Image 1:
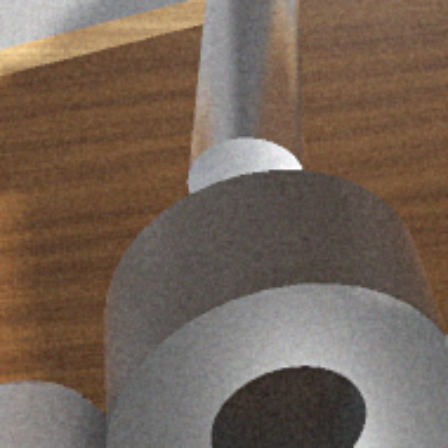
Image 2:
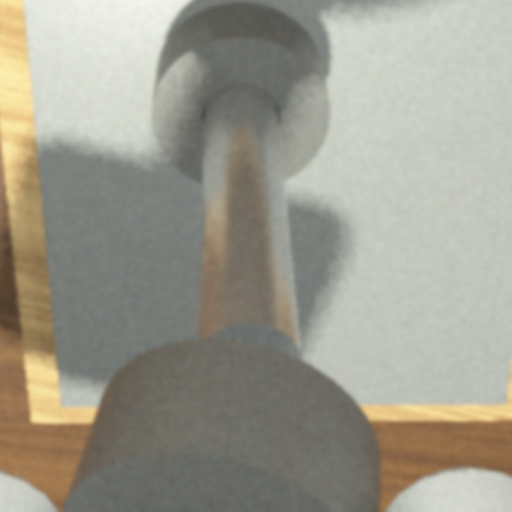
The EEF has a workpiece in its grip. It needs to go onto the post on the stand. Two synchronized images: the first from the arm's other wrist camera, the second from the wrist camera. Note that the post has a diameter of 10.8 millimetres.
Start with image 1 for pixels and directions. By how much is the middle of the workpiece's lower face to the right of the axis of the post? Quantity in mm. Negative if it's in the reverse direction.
+1.9
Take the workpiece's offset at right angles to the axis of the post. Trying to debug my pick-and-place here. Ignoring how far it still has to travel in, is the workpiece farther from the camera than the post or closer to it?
Farther
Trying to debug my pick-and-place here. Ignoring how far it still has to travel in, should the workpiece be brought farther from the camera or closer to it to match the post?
Closer
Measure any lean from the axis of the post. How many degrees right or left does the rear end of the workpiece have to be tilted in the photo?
9° left.
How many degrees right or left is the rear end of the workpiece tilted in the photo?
9° right.
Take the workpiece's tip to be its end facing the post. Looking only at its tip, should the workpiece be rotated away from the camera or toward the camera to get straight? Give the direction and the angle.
Toward the camera, 5°
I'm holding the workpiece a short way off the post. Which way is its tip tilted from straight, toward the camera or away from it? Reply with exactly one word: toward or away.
away
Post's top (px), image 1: (246, 183)
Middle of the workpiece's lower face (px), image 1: (265, 297)
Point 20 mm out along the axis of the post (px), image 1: (239, 389)
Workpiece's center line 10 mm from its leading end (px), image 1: (285, 405)
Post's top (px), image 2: (249, 363)
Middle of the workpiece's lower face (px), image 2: (236, 445)
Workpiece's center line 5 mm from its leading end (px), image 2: (227, 495)
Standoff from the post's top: 11.2 mm
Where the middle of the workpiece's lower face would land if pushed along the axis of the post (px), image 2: (235, 352)
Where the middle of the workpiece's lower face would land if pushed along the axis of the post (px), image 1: (266, 192)
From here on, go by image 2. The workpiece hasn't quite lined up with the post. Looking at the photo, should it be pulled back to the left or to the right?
It should be pulled back to the right.
